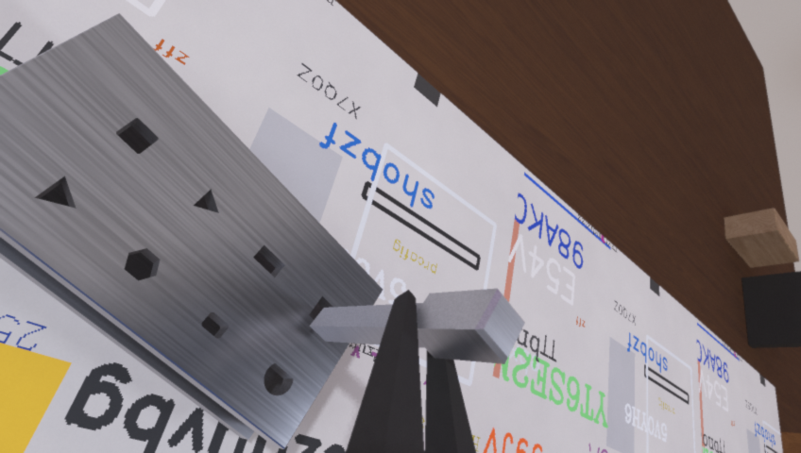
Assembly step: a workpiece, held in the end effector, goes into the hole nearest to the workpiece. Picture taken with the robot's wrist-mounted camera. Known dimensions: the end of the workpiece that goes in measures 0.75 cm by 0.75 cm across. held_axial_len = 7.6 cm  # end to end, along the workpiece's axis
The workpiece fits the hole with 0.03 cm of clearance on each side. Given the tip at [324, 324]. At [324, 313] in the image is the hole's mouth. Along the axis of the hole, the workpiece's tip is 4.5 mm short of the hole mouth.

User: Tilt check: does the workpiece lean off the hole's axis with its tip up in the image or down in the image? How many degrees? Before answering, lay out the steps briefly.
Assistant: Tip at [324, 324]
50 mm back along its center line: [423, 325]
If it were straight, that would be at [433, 311]
The difference has a component of 11.7 px down in the image
At about 4.21 px/mm, that's 11.7 / 4.21 = 2.8 mm
Its tail end leans asin(2.8 / 50) = 3° that way, so its tip points up in the image
Answer: Up, 3°
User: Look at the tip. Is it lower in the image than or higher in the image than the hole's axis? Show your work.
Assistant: Tip at [324, 324], hole at [324, 313]
Gap along the axis ≈ 4.5 mm
Pushed straight in, it lands at [317, 325]
Its miss has a component of 10.9 px down in the image
Scale that way ≈ 3.07 px/mm
Offset = 10.9 / 3.07 = 3.6 mm
Answer: Lower
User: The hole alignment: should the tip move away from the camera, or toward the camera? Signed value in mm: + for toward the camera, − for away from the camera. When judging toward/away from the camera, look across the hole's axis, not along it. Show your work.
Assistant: Tip at [324, 324], hole at [324, 313]
Gap along the axis ≈ 4.5 mm
Pushed straight in, it lands at [317, 325]
Its miss has a component of 7.9 px toward the camera
Scale that way ≈ 2.64 px/mm
Offset = 7.9 / 2.64 = 3.0 mm
Answer: -3.0
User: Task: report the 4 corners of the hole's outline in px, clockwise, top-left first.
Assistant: [322, 295], [338, 311], [325, 330], [308, 315]
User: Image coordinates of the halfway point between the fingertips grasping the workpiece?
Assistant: [421, 313]
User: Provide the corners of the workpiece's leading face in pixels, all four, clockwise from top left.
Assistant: [323, 307], [339, 322], [325, 341], [309, 325]
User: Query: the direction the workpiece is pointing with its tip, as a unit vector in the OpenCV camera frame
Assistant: [-0.60, 0.15, 0.78]
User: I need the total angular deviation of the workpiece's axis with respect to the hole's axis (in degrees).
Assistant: 6°
